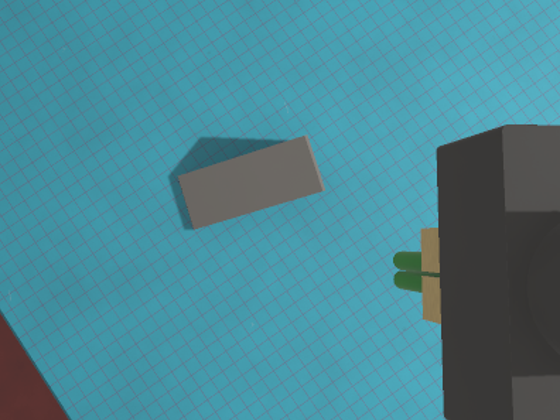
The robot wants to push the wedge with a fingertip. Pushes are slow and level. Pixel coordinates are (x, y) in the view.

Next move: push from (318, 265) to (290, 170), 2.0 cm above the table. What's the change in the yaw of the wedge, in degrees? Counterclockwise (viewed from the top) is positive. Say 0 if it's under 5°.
29
